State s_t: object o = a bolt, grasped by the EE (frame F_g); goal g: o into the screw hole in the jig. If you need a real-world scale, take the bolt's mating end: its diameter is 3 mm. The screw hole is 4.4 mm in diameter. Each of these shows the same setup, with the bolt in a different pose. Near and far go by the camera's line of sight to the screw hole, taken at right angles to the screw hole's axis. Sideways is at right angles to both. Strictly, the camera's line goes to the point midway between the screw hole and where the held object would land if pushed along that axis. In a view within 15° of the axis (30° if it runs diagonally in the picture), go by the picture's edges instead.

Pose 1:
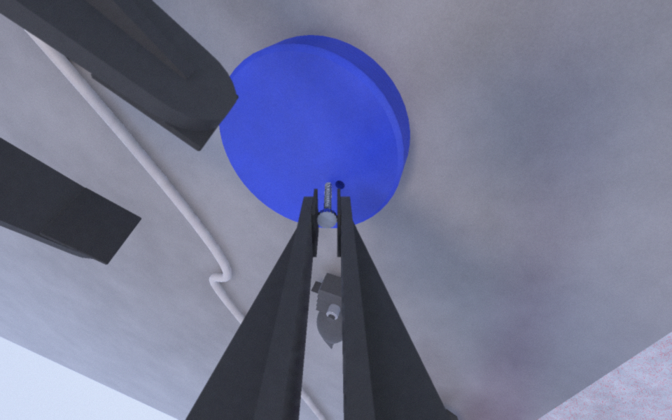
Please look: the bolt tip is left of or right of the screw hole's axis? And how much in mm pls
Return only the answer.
Left, 4 mm
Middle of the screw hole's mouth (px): (339, 184)
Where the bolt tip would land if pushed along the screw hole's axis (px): (329, 183)
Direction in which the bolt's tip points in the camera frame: [0.00, -0.52, 0.85]

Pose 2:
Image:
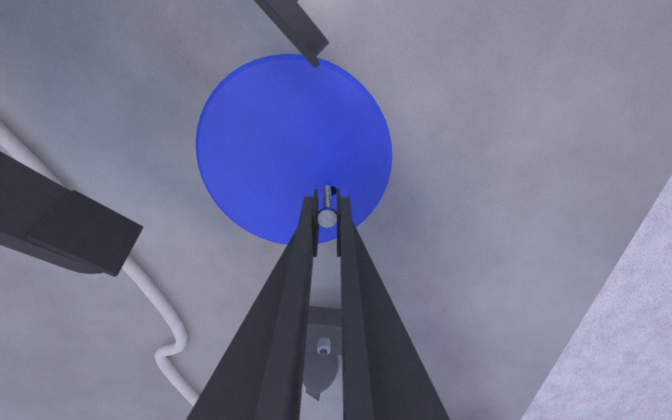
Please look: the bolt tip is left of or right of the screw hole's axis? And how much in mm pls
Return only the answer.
Left, 2 mm
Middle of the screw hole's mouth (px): (332, 190)
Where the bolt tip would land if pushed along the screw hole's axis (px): (327, 188)
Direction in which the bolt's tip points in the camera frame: [-0.03, -0.45, 0.89]

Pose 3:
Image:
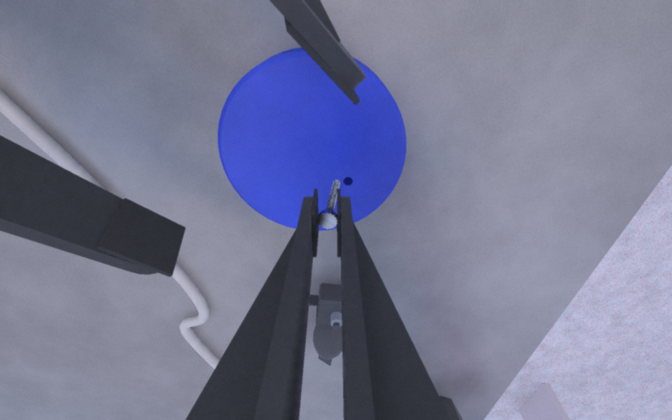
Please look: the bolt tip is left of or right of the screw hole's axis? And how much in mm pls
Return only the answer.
Left, 5 mm
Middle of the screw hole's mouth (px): (348, 181)
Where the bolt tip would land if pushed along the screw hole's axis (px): (336, 173)
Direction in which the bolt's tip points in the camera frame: [0.13, -0.57, 0.81]

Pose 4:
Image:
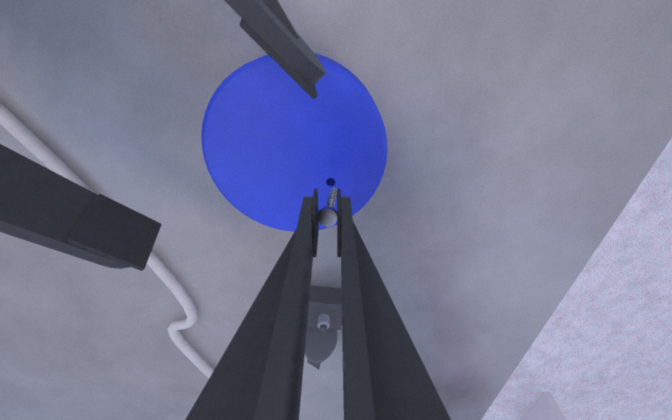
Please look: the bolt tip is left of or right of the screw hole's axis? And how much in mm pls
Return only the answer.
Right, 2 mm
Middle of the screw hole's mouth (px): (330, 182)
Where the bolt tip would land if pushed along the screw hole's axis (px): (334, 180)
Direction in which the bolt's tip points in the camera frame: [0.08, -0.40, 0.91]

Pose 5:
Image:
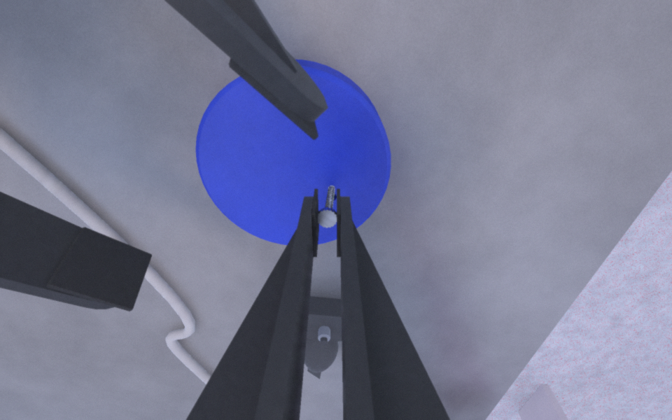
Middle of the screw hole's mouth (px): (331, 196)
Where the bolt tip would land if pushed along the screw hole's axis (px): (331, 186)
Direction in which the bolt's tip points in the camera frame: [0.05, -0.46, 0.89]

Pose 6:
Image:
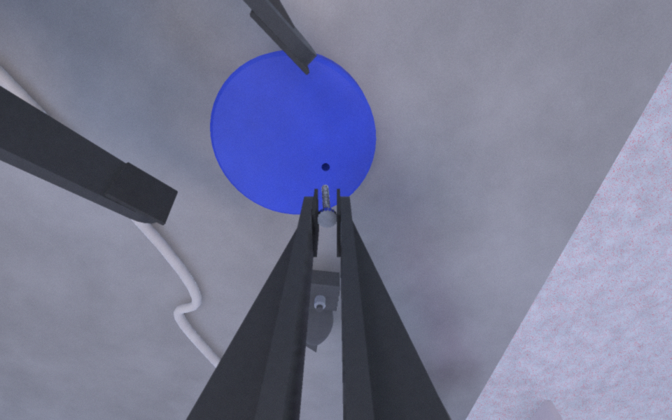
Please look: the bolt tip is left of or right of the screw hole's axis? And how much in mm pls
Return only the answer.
0 mm
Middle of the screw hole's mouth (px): (325, 167)
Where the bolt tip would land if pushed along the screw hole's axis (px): (326, 163)
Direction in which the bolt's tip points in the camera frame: [-0.06, -0.47, 0.88]

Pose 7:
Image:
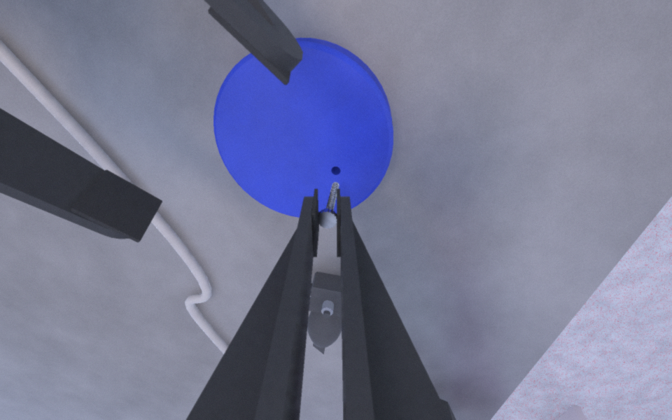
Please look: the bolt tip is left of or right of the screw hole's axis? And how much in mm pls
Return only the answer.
Right, 2 mm
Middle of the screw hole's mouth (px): (335, 170)
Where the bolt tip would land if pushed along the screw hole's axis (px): (339, 171)
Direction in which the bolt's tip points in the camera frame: [0.11, -0.52, 0.84]
